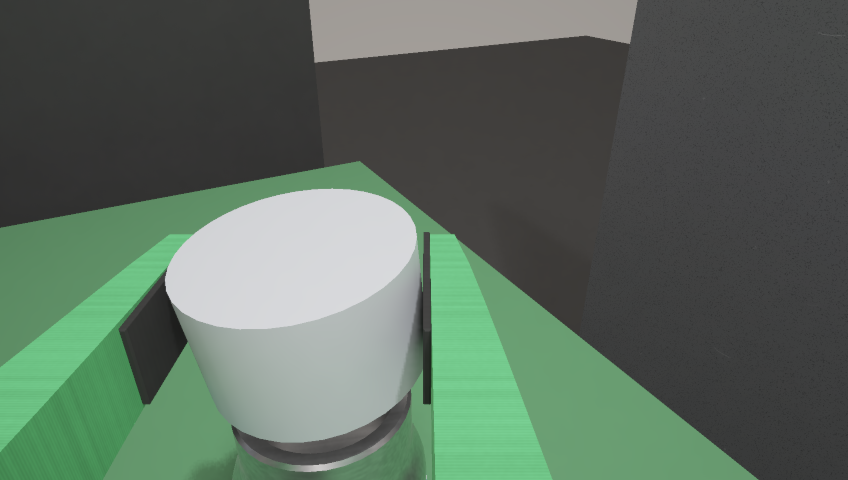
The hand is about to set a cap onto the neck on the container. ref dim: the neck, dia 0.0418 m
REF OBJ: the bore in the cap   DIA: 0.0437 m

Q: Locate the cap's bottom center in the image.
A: x=321, y=351
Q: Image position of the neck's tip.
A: x=322, y=393
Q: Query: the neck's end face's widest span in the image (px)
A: 176
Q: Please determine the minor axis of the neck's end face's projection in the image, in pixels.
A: 123
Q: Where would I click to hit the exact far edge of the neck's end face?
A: x=316, y=340
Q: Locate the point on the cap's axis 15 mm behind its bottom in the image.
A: x=307, y=299
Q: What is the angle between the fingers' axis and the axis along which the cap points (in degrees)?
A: 85.3
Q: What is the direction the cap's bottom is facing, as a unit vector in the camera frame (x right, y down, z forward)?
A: [0.08, 0.84, 0.54]
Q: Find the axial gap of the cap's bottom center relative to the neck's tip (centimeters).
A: 1.30
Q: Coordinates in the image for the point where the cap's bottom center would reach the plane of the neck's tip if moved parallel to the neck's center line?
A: x=326, y=394
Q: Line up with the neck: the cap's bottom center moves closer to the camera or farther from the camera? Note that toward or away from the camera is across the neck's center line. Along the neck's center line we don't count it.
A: Farther
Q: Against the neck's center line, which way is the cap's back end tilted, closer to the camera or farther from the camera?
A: Closer
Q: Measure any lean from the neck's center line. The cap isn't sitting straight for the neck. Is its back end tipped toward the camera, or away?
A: Toward
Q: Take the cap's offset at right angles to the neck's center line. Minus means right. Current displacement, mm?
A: -0.9 mm
